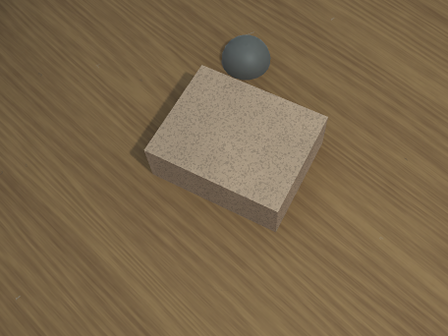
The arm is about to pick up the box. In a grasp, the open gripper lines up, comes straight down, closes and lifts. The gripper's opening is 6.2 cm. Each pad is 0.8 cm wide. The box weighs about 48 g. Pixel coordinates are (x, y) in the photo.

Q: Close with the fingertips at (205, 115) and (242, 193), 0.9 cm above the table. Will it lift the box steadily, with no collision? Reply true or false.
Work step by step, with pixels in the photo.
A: Way in: a finger hits the box at (197, 97).
Answer: false
